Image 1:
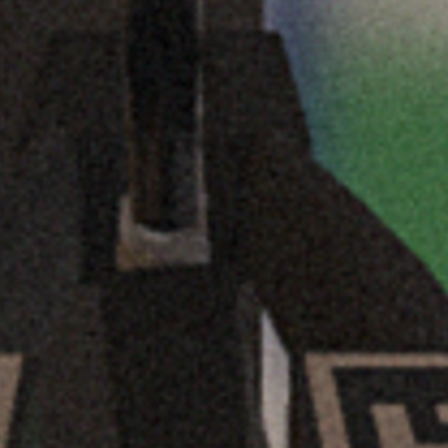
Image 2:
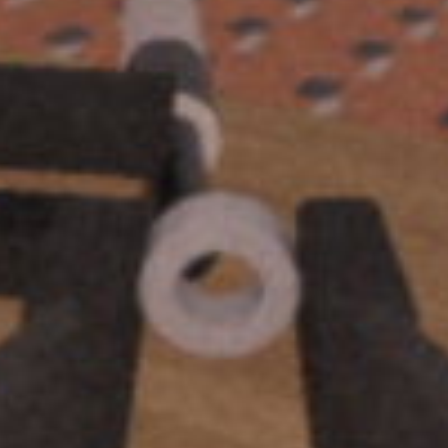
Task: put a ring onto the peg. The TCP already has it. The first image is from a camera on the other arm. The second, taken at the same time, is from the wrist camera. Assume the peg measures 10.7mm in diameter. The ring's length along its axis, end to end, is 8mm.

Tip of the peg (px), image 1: (165, 211)
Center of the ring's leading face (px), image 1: (173, 221)
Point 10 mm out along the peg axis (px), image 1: (166, 264)
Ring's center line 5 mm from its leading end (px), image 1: (171, 248)
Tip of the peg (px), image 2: (180, 249)
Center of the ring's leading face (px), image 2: (219, 259)
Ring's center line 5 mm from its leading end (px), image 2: (219, 278)
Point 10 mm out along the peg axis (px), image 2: (183, 282)
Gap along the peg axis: 5.6 mm
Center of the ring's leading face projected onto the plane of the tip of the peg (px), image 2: (216, 242)
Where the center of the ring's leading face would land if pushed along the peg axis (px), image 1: (173, 191)

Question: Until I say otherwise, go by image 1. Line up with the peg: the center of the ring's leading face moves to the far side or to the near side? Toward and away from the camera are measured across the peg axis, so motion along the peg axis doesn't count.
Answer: Near side

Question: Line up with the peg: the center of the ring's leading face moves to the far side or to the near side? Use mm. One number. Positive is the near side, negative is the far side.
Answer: +5.0

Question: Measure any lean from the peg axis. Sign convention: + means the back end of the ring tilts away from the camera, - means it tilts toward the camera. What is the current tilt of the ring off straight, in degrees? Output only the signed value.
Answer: -4

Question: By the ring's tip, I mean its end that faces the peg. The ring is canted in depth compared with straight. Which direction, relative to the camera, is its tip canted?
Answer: Away from the camera

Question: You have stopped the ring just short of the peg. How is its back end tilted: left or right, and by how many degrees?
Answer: Left, 4°

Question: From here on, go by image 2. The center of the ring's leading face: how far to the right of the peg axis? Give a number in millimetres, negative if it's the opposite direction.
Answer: +5.1
